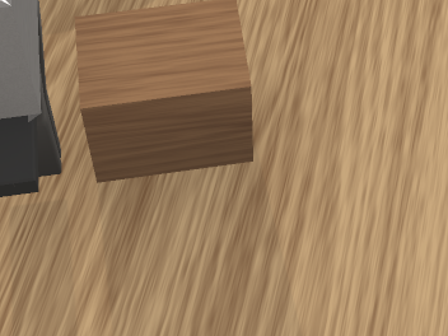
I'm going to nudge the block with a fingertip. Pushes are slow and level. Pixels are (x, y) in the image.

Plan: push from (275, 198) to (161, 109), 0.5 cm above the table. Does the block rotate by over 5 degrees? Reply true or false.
true
